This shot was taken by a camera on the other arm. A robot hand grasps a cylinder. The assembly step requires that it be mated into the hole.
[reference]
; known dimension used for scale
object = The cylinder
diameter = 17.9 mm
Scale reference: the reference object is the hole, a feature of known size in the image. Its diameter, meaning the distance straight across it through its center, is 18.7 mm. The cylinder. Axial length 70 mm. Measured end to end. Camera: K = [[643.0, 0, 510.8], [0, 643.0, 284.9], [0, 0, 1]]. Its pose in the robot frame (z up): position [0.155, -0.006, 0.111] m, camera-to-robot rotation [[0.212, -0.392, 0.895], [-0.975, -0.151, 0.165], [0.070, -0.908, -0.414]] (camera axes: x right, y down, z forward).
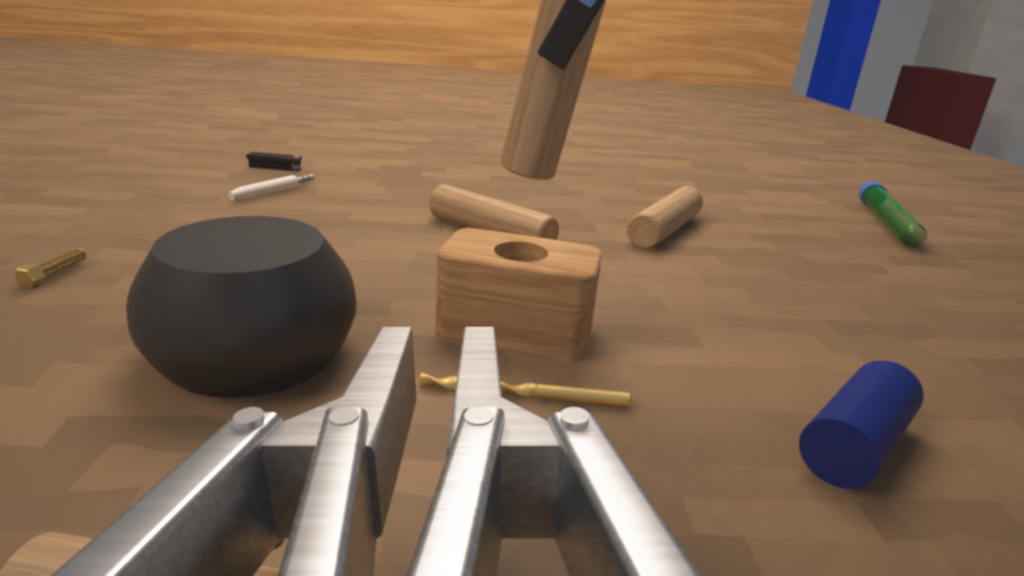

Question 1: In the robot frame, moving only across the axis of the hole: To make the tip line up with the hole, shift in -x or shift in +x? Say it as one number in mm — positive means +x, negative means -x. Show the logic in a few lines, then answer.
Move right ≈ 0.3 mm, along [0.17, -0.99, 0.00]
Move away from the camera ≈ 4.0 mm, along [0.99, 0.17, 0.00]
x: 0.3 × 0.17 + 4.0 × 0.99 = 4.0 mm
Answer: +4.0

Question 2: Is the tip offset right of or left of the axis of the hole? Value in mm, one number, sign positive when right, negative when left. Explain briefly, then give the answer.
Tip at (526, 170), hole at (521, 251)
Gap along the axis ≈ 28.9 mm
Pushed straight in, it lands at (519, 255)
Its miss has a component of 0.9 px left
Scale that way ≈ 2.97 px/mm
Offset = 0.9 / 2.97 = 0.3 mm
Answer: -0.3

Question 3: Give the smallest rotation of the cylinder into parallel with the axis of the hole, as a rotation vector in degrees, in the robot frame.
[-10, -1, 0]

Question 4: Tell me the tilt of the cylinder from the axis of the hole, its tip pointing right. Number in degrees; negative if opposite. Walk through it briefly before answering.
Tip at (526, 170)
30 mm back along its center line: (553, 74)
If it were straight, that would be at (535, 71)
The difference has a component of 18.4 px right
At about 3.38 px/mm, that's 18.4 / 3.38 = 5.4 mm
Its top leans asin(5.4 / 30) = 10° that way, so its tip points left
Answer: -10

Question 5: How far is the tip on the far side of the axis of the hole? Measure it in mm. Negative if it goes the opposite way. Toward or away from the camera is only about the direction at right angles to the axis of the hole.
-4.0

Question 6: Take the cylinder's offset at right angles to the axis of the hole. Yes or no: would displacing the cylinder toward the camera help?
No

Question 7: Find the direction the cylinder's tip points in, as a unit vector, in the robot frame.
[-0.02, 0.18, -0.98]

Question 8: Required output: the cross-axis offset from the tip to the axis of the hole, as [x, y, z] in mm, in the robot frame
[4.0, 0.4, 0.0]

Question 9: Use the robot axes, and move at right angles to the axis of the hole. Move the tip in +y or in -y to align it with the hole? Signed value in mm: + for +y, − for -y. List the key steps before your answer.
Move right ≈ 0.3 mm, along [0.17, -0.99, 0.00]
Move away from the camera ≈ 4.0 mm, along [0.99, 0.17, 0.00]
y: 0.3 × -0.99 + 4.0 × 0.17 = 0.4 mm
Answer: +0.4

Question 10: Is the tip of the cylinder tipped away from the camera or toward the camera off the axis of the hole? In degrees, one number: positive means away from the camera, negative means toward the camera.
+1

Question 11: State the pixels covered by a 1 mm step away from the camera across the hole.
1.1

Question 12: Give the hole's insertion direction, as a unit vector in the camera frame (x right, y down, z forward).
[-0.07, 0.91, 0.41]

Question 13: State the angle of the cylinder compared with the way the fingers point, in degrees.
15°

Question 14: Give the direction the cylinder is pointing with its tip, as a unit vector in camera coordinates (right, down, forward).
[-0.25, 0.87, 0.42]
